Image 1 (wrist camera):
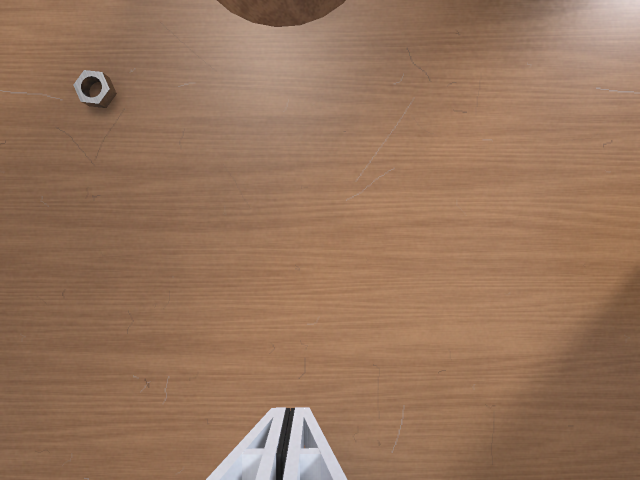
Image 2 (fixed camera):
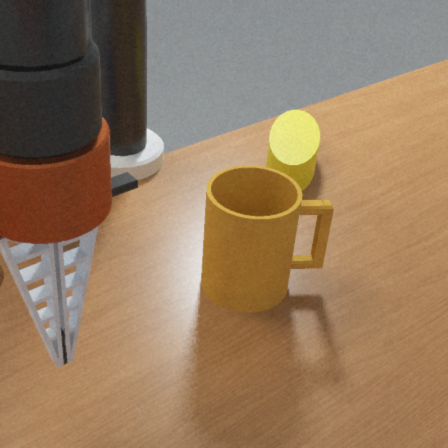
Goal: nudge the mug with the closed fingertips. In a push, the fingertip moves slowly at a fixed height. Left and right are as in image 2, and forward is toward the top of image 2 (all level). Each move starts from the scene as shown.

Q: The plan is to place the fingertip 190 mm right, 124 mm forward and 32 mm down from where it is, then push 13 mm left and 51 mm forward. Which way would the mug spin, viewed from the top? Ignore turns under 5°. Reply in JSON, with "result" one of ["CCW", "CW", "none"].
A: {"result": "CCW"}

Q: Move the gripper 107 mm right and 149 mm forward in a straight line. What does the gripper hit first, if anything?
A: The mug

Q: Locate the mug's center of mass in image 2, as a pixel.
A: [255, 244]

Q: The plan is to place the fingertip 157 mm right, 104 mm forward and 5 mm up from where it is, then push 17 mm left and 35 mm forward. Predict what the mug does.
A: It slides along with almost no turn.

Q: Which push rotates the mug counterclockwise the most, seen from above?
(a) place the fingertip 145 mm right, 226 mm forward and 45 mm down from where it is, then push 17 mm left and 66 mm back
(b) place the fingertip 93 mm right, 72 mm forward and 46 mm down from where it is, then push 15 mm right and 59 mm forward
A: (a)

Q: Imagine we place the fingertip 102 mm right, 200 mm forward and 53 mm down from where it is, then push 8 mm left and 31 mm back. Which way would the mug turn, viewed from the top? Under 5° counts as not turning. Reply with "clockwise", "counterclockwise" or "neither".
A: counterclockwise

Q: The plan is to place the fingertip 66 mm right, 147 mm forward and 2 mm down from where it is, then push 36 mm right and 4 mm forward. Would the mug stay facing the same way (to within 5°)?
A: Yes

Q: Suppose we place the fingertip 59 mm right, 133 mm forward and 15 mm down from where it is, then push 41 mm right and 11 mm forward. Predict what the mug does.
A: It slides along with almost no turn.

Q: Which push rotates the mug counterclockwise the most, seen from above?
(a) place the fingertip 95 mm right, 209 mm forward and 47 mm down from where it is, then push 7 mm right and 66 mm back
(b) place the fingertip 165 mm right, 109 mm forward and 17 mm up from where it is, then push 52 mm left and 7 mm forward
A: (a)
